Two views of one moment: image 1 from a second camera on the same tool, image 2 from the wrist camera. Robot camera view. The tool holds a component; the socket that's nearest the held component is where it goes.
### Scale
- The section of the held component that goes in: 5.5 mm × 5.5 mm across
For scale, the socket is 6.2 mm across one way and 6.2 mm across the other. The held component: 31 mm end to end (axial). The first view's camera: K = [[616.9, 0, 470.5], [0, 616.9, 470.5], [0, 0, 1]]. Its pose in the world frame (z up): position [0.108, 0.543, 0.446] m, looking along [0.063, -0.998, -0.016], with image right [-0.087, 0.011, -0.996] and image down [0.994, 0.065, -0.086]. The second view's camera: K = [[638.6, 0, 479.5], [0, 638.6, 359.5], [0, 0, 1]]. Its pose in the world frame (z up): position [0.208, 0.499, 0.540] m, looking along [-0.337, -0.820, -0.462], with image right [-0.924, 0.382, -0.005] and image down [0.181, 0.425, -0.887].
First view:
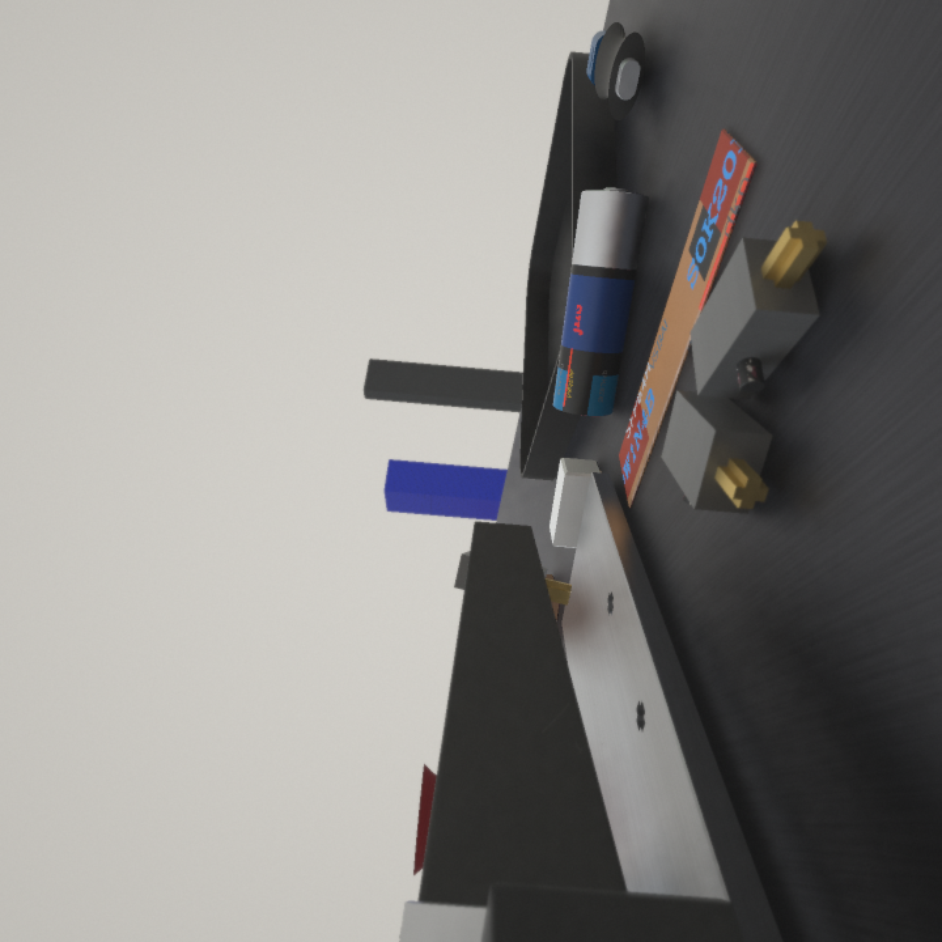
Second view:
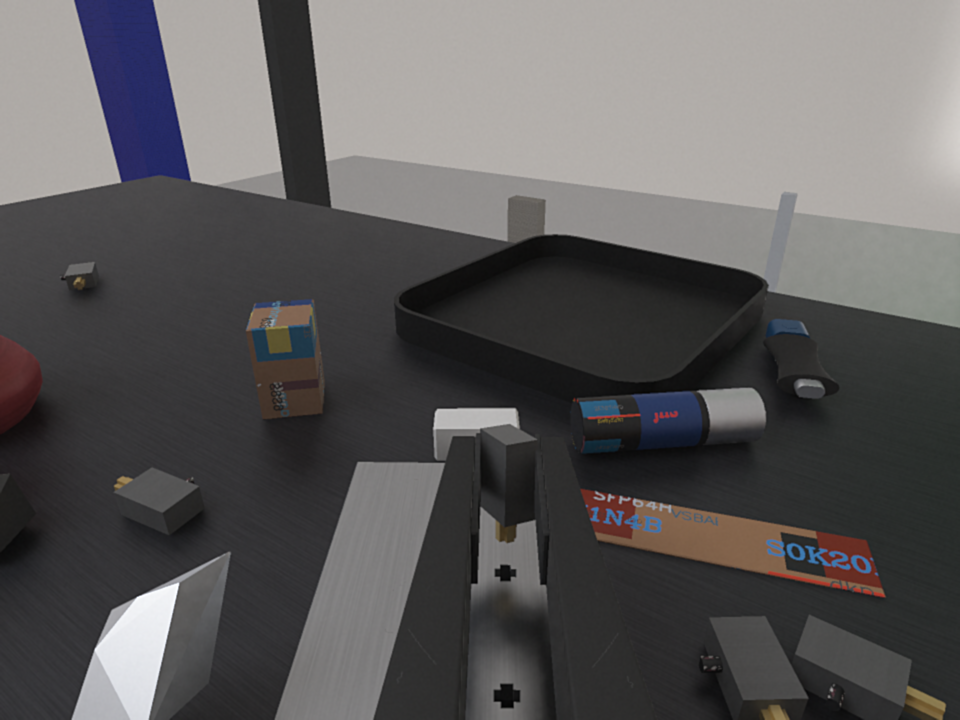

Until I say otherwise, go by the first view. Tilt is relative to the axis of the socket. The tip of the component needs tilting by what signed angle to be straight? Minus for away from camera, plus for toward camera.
-11.4°

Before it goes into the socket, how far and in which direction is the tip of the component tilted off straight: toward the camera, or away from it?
11.4° toward the camera

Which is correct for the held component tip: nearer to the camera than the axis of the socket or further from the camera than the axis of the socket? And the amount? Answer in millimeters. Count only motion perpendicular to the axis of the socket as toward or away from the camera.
2 mm further

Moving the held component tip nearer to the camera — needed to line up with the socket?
Yes

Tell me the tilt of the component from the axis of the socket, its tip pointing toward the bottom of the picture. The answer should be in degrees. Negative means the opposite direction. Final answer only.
9.6

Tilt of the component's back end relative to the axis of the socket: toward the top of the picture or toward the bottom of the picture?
Up

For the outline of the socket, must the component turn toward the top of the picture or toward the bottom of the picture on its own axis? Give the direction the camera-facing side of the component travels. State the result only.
Down

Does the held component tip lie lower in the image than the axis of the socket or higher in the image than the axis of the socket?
Higher

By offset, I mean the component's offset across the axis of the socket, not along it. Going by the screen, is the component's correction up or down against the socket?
The correction is down on the screen.

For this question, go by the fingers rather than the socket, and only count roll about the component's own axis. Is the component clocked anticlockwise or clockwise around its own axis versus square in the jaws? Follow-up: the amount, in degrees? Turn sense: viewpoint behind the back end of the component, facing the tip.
28.6° anticlockwise
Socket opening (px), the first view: [610, 603]
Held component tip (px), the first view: [569, 595]
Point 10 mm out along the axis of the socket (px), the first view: [573, 600]
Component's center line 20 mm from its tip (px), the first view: [499, 577]
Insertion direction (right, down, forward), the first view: [1.00, 0.09, 0.02]
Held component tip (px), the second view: [505, 538]
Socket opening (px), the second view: [505, 572]
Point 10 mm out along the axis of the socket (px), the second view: [505, 546]
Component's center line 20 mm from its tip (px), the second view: [507, 471]
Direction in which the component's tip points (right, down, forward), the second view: [-0.01, 0.98, 0.22]
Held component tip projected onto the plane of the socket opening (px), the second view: [505, 567]
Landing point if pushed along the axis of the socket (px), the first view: [609, 598]

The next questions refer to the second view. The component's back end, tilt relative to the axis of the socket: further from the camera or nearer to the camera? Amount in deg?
14.9° further

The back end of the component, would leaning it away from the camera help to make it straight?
No
